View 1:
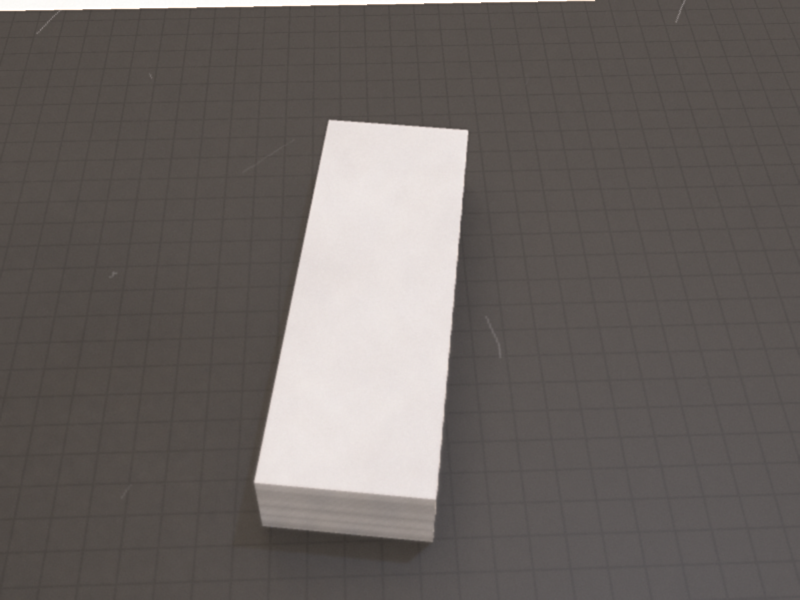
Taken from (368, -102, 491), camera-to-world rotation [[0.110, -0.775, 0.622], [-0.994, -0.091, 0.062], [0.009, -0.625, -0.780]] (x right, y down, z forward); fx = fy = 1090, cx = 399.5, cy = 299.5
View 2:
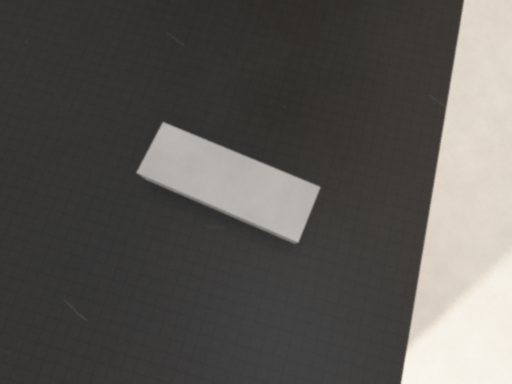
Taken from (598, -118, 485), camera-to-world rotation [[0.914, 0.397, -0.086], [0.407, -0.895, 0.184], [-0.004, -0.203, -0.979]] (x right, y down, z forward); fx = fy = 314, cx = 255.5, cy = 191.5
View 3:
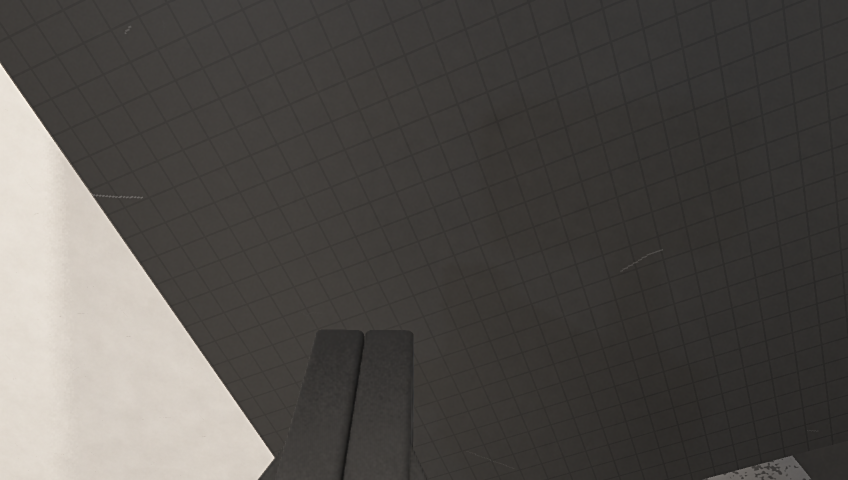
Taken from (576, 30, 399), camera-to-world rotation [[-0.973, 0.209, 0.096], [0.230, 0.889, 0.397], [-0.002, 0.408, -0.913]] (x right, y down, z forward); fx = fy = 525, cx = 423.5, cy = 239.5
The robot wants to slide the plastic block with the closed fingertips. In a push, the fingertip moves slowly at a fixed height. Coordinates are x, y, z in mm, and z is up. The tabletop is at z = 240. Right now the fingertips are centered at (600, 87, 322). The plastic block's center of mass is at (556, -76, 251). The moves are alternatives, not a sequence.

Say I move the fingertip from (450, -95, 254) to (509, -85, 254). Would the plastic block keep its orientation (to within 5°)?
Yes

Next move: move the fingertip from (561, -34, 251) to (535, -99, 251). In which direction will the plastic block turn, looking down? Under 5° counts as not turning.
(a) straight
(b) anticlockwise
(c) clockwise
b

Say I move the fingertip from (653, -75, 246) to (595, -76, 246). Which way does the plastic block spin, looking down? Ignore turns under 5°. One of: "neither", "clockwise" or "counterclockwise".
neither
